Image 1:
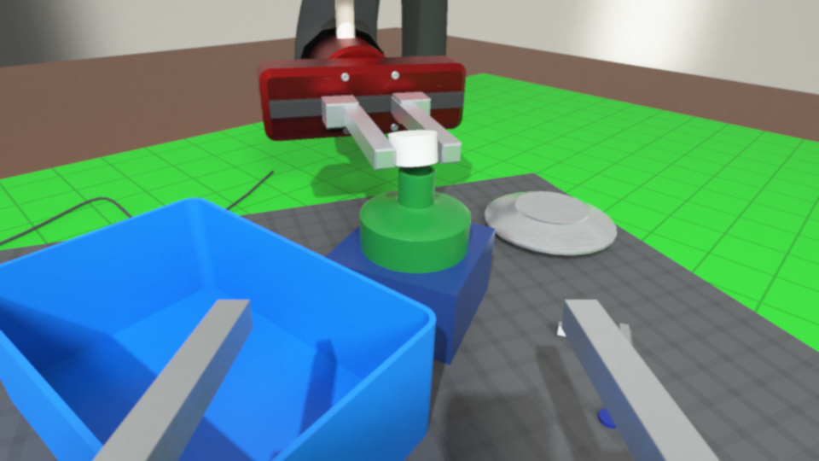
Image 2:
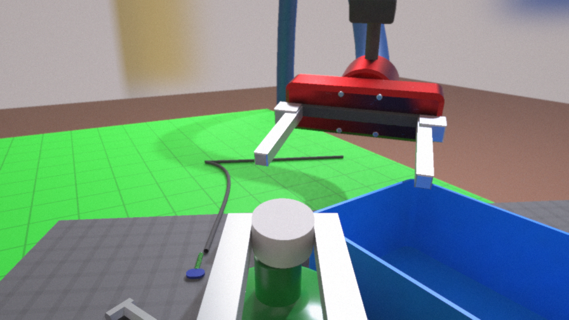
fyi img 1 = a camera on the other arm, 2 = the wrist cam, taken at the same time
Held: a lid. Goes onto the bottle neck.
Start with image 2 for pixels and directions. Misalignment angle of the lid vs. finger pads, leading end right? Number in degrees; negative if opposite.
-1
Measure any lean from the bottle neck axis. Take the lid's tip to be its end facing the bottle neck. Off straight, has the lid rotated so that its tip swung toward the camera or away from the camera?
Away from the camera
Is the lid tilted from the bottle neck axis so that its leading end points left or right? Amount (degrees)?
Left, 1 degree
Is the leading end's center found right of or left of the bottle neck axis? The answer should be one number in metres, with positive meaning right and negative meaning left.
+0.0019
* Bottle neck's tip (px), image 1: [417, 169]
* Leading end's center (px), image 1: [414, 162]
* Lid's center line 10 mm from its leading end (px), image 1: [413, 143]
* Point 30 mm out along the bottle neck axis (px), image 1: [419, 114]
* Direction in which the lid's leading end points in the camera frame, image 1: [0.05, 0.95, 0.31]
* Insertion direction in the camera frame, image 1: [-0.03, 0.87, 0.49]
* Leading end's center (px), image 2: [282, 245]
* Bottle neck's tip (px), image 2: [277, 255]
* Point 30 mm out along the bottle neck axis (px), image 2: [277, 189]
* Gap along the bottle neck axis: 0.0045 m
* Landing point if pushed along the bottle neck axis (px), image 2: [282, 254]
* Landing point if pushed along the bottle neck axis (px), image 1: [413, 170]
